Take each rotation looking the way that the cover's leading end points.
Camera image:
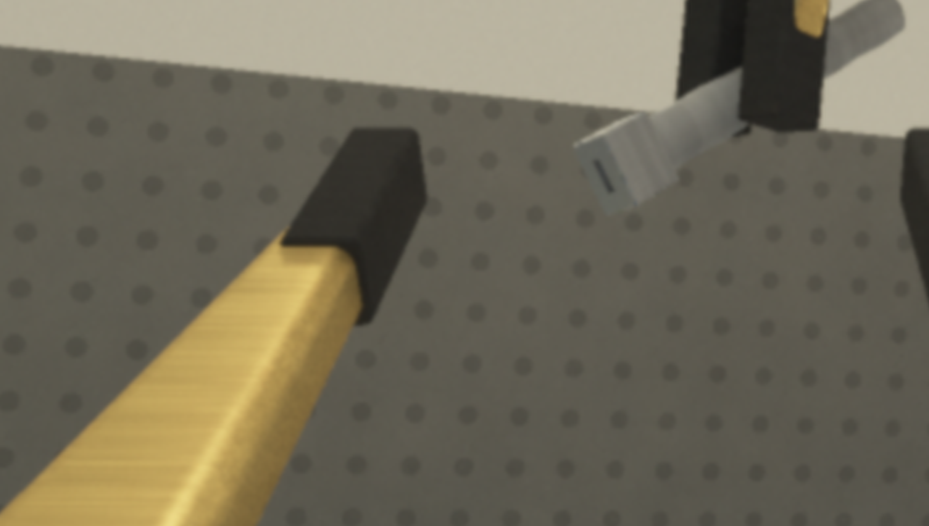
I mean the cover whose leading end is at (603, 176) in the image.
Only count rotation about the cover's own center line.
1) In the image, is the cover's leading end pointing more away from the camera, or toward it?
Toward
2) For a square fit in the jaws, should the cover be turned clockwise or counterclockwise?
Counterclockwise
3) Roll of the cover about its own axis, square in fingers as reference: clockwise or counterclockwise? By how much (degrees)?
11° clockwise
